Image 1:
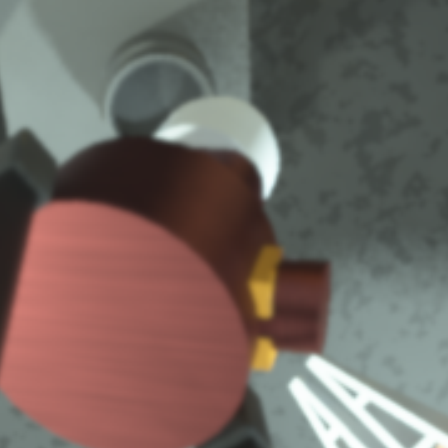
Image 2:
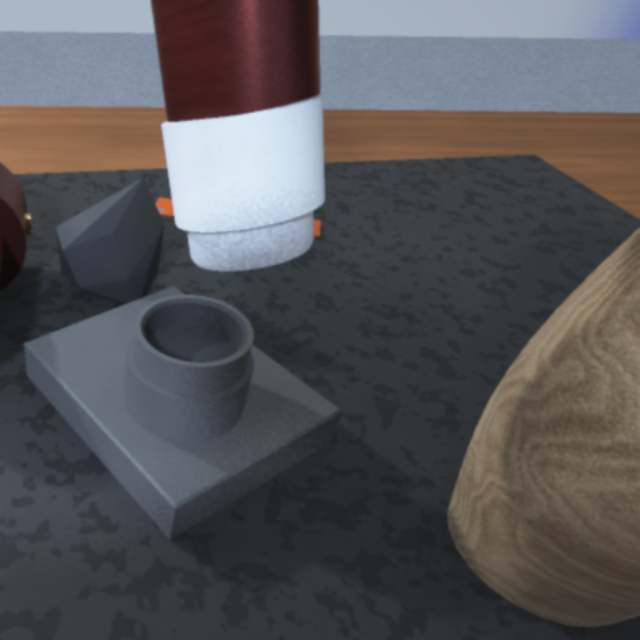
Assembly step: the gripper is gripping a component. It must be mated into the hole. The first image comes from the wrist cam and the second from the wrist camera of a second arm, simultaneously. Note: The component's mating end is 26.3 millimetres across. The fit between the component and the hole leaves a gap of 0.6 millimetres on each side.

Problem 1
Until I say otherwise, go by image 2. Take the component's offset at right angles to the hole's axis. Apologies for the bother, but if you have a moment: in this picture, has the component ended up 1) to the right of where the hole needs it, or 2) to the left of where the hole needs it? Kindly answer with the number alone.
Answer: 1

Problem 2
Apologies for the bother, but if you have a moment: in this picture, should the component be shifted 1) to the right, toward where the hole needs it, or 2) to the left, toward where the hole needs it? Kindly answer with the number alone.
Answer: 2

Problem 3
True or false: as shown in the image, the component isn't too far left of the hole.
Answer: True

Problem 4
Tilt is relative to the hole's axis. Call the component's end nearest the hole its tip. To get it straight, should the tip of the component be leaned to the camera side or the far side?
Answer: Lean it 12° to the far side.

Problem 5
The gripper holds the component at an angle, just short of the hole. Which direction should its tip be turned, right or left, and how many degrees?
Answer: Left, 16 degrees

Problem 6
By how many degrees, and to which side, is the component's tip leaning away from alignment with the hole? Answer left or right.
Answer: 16 degrees, right

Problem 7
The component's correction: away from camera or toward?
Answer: Away from the camera.

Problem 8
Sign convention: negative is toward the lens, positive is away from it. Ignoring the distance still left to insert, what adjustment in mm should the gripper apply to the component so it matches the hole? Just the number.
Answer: 12.1

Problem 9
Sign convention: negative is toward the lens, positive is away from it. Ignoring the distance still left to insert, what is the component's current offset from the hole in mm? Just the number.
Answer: -12.1
